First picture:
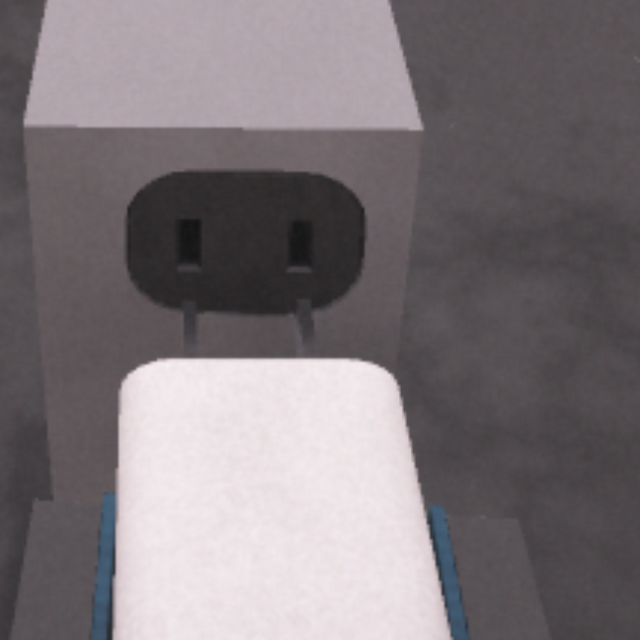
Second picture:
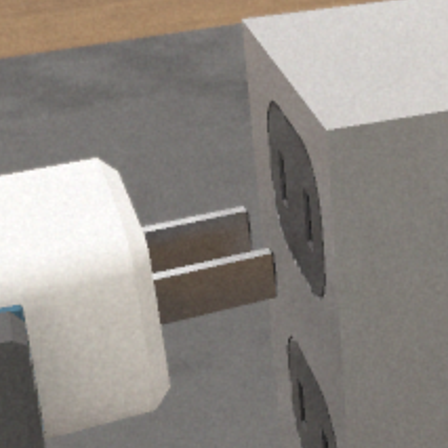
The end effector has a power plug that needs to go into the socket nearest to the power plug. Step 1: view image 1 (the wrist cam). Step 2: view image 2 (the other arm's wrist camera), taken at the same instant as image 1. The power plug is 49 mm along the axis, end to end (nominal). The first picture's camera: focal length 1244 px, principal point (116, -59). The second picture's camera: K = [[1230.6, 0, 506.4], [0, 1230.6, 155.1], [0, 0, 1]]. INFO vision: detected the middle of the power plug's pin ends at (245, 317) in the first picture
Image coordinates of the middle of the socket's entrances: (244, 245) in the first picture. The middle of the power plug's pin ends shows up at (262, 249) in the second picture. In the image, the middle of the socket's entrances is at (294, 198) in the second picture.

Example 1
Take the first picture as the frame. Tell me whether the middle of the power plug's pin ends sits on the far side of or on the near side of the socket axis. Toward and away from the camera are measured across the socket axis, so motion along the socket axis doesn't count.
Far side

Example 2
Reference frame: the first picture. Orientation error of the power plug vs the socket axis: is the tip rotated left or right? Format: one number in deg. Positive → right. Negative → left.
-1.4

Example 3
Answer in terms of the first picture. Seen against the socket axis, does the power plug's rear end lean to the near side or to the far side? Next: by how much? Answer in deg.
Far side, 1.2 deg

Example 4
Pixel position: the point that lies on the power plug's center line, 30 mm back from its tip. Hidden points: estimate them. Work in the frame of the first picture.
(266, 565)

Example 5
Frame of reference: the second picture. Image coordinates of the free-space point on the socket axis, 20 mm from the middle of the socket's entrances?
(133, 227)

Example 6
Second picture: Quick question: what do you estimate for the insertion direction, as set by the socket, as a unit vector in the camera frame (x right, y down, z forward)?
[0.92, -0.16, 0.36]

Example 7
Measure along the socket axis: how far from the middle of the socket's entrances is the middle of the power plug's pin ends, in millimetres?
4.7 mm

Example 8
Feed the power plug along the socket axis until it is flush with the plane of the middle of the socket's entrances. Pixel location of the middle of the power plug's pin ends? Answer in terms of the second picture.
(298, 242)

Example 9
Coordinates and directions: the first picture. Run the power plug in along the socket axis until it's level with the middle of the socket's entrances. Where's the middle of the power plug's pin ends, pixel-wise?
(243, 287)
